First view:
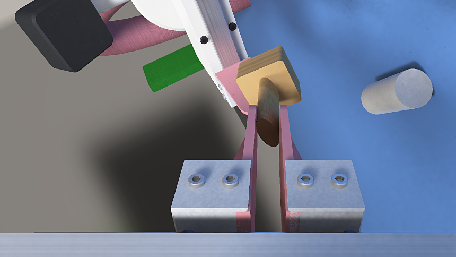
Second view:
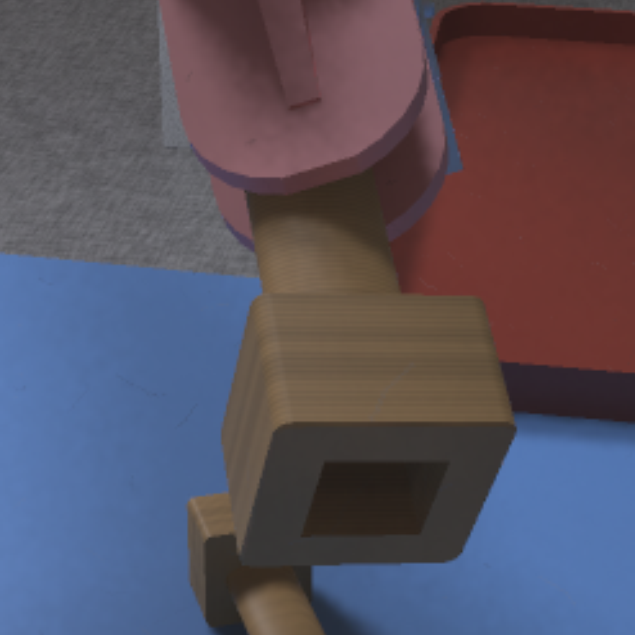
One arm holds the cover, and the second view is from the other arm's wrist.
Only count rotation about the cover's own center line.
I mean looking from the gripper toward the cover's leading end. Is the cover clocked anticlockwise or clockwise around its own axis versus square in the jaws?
anticlockwise
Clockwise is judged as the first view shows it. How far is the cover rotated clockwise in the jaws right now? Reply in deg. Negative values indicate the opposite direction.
-26
